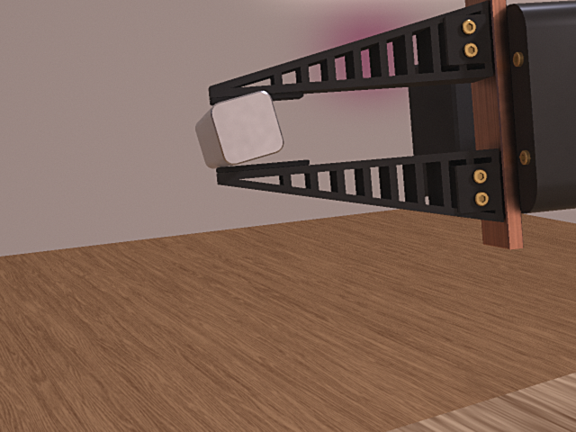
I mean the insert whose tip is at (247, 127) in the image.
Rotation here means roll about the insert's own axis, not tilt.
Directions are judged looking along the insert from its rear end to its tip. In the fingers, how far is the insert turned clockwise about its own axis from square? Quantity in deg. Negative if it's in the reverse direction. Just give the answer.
11
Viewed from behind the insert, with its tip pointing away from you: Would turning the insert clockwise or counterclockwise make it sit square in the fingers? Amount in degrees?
counterclockwise, 11 deg
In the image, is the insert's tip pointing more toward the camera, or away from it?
toward
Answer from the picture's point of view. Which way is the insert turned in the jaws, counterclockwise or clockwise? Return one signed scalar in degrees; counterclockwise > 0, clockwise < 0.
11
